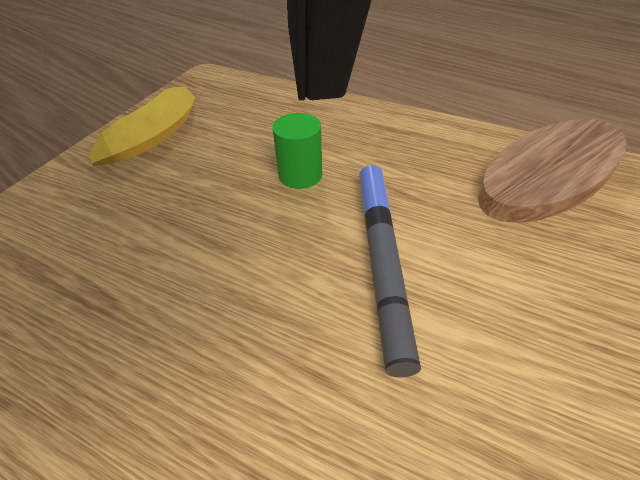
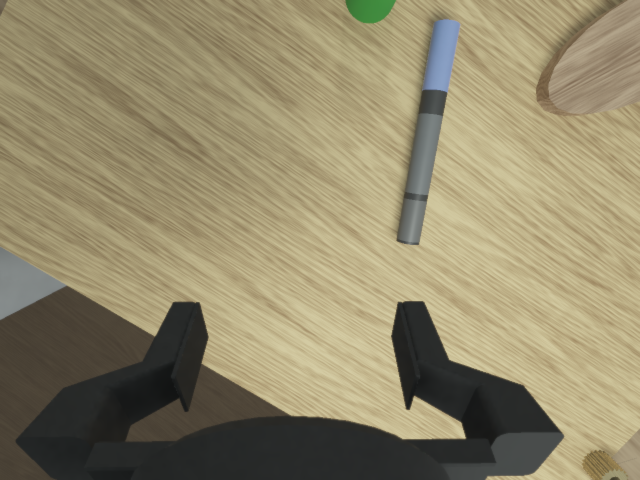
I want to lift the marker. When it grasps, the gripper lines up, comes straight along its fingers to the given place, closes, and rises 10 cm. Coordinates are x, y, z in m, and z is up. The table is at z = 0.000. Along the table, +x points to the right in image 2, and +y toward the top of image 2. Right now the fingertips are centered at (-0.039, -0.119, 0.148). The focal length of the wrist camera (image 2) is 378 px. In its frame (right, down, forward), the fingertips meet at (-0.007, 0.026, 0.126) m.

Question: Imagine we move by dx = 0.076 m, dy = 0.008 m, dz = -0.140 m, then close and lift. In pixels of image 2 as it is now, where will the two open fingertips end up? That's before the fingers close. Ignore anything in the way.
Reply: (371, 223) and (461, 223)

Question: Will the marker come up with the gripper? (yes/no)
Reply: yes

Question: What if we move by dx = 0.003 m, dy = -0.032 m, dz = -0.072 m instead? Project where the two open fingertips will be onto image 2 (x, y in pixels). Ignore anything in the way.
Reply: (251, 319) and (368, 318)

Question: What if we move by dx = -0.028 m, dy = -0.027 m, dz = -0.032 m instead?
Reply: (163, 347) and (310, 347)

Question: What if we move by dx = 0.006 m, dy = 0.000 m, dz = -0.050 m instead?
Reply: (248, 274) and (384, 274)

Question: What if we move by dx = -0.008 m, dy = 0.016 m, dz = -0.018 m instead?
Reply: (192, 258) and (363, 258)
